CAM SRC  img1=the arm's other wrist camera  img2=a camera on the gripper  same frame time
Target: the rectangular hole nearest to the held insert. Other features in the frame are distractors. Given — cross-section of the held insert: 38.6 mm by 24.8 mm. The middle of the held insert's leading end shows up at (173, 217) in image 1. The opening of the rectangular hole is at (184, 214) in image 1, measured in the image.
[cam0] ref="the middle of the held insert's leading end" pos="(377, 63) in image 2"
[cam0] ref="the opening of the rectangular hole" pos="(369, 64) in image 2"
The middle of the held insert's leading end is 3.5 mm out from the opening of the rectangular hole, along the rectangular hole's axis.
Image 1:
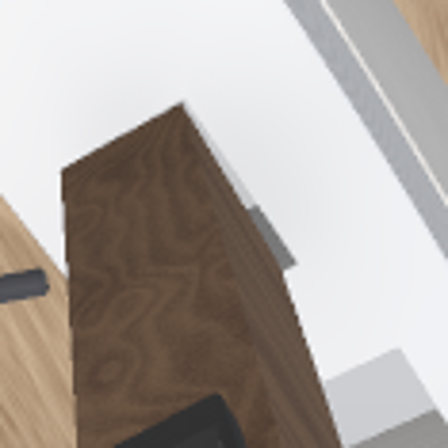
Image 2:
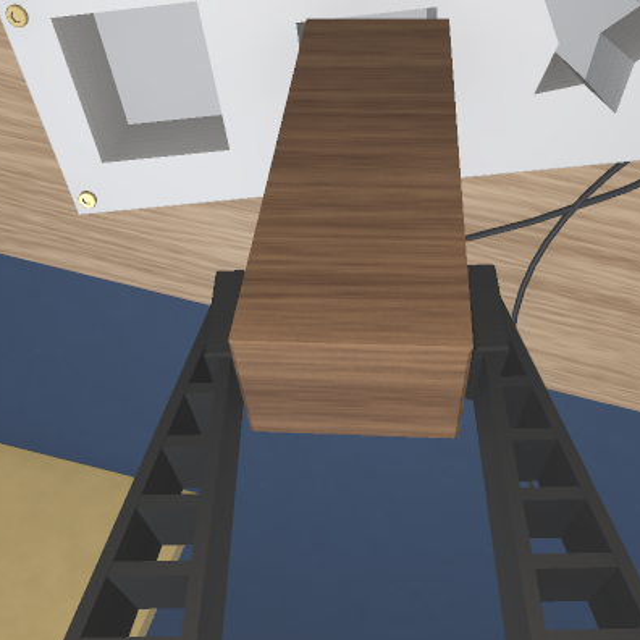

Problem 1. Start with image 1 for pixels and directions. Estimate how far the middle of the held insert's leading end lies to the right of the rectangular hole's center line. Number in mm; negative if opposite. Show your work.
Leading end at (173, 217), rectangular hole at (184, 214)
Gap along the axis ≈ 3.5 mm
Pushed straight in, it lands at (174, 208)
Its miss has a component of 11.0 px to the left
Scale that way ≈ 5.4 px/mm
Offset = 11.0 / 5.4 = 2.0 mm
Answer: -2.0
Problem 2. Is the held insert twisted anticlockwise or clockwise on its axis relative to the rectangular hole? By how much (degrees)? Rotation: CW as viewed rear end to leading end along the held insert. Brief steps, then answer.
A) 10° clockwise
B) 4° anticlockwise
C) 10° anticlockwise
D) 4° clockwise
Across its leading end, its midline runs from (117, 246) to (228, 186)
Matched to the rectangular hole, that would run from (120, 250) to (226, 183)
So it's rolled about 4° clockwise
Answer: D
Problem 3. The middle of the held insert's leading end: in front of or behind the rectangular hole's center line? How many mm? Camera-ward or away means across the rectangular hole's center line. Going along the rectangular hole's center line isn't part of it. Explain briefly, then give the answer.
Image 1: leading end at (173, 217), rectangular hole at (184, 214)
Image 2: leading end at (377, 63), rectangular hole at (369, 64)
Let g be the gap along the axis, d the offset away from image 1's camera, and s the offset to the right in image 1
s ≈ -2.0 mm
In image 1 it looks 0.8 mm out along the axis: 0.47 g + 0.88 d + 0.01 s = 0.8
In image 2 it looks 0.1 mm out along the axis: 0.26 g - 0.66 d + 0.71 s = 0.1
Solving: g = 3.5 mm, d = -0.9 mm
Answer: 0.9 mm in front
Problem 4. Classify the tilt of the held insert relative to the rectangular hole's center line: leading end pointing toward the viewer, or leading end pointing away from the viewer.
Away
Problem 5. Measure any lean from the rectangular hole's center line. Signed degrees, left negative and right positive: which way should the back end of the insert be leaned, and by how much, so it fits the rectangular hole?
-10°
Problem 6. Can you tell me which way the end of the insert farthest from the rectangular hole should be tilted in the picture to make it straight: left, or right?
Left
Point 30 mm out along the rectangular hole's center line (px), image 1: (170, 299)
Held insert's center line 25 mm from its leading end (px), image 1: (188, 284)
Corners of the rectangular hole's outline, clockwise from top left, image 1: (67, 165), (183, 98), (297, 263), (184, 320)
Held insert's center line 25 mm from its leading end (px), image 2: (373, 108)
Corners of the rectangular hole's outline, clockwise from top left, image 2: (295, 22), (437, 6), (438, 102), (308, 115)
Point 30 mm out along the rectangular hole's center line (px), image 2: (373, 98)
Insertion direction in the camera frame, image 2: [-0.01, -0.66, 0.75]
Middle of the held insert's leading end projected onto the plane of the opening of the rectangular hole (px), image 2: (376, 60)
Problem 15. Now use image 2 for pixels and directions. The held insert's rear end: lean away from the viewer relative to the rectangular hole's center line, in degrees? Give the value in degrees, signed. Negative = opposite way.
9
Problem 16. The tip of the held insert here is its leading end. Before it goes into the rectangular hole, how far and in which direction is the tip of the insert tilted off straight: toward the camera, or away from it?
9° toward the camera
